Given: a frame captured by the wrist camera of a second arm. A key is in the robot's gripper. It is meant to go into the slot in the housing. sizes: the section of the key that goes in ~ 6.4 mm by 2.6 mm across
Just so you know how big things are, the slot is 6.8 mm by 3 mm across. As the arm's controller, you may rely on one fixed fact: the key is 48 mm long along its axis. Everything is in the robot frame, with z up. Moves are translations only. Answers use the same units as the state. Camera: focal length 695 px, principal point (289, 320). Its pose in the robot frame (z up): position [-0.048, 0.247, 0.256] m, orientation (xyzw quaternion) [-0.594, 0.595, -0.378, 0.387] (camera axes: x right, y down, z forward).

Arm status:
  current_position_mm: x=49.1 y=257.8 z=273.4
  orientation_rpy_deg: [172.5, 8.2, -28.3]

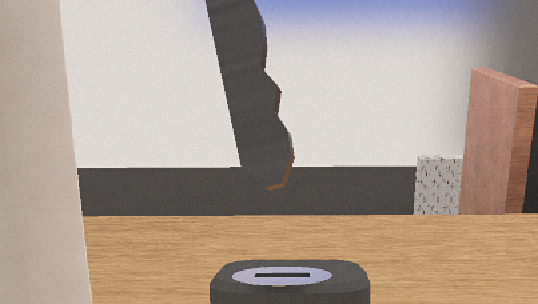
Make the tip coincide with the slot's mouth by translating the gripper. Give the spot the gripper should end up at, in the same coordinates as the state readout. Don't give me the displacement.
x=49.8 y=257.2 z=262.1
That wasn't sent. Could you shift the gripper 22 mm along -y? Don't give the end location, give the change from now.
x=0.0 y=-22.0 z=0.0
